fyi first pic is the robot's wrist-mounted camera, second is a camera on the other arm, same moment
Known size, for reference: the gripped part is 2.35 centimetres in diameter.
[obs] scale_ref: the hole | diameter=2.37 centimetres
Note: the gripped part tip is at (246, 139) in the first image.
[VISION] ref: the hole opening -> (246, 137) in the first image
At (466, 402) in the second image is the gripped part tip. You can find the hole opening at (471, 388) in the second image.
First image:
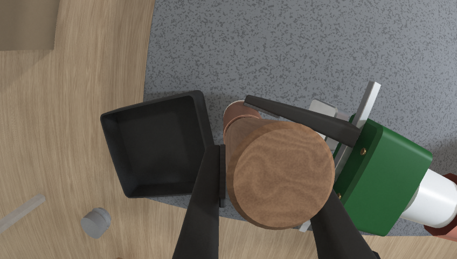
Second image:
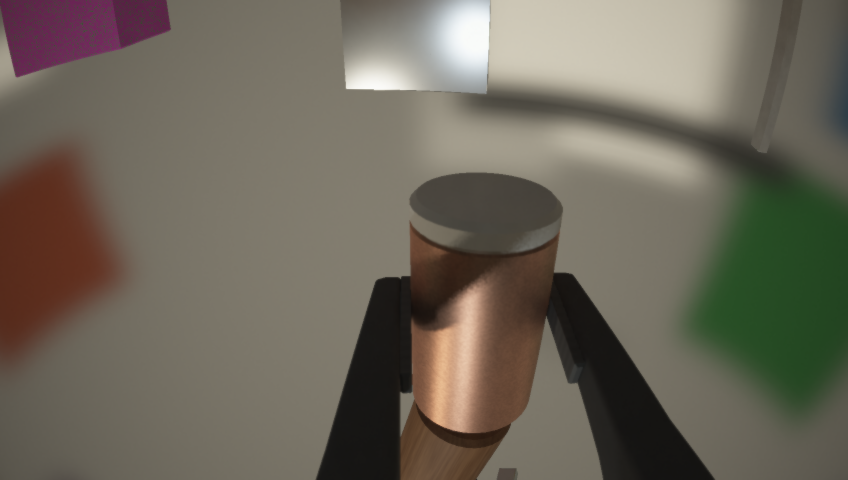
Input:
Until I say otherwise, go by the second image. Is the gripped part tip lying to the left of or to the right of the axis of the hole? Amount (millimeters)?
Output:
left, 1 mm

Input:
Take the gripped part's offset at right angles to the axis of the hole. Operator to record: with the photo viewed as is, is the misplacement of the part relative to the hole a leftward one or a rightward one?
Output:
Leftward

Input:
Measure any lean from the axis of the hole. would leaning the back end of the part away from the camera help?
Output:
no

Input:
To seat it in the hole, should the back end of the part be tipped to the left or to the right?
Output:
right

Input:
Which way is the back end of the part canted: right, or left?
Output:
It's canted left.
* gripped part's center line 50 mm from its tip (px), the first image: (261, 154)
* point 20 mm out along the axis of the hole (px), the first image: (250, 151)
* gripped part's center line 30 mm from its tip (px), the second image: (434, 465)
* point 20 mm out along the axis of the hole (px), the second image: (466, 442)
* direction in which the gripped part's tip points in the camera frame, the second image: [0.23, -0.84, -0.50]
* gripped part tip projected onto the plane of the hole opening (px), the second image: (468, 387)
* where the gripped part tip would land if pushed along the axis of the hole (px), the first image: (246, 136)

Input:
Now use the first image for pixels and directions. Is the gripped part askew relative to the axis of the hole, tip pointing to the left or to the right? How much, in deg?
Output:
left, 3.8°
